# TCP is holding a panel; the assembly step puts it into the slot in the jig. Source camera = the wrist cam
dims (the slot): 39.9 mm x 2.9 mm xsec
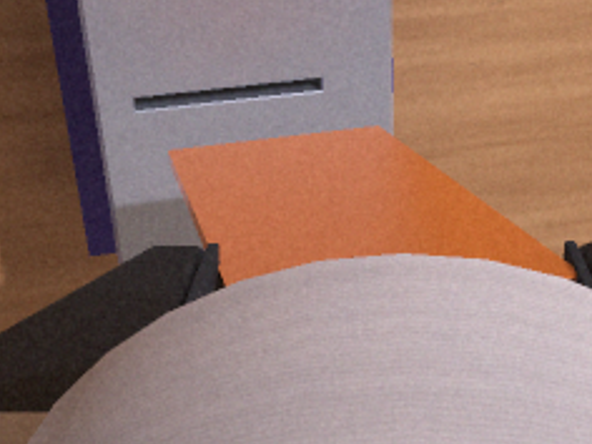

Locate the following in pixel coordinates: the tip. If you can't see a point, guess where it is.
[276, 144]
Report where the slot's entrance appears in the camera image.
[229, 94]
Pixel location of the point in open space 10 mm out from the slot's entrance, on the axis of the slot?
[235, 112]
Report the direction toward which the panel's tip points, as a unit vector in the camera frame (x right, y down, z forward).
[-0.30, -0.24, 0.92]
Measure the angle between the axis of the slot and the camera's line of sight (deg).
23
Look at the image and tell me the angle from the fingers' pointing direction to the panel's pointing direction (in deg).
18
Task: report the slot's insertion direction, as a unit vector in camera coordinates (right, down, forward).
[-0.24, -0.43, 0.87]
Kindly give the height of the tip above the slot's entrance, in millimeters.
32.1
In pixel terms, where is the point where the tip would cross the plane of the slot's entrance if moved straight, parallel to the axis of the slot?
[253, 81]
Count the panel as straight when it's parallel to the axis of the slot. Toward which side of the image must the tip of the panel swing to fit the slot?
Right
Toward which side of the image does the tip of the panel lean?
Left
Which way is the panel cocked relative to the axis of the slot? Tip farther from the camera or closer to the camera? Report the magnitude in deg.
10 degrees farther
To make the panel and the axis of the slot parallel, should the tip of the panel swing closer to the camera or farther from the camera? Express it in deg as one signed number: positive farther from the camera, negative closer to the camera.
-10
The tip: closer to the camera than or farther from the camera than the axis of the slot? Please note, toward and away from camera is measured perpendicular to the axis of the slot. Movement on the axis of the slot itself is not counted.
closer
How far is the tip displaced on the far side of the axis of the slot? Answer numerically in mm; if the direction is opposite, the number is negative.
-1.3
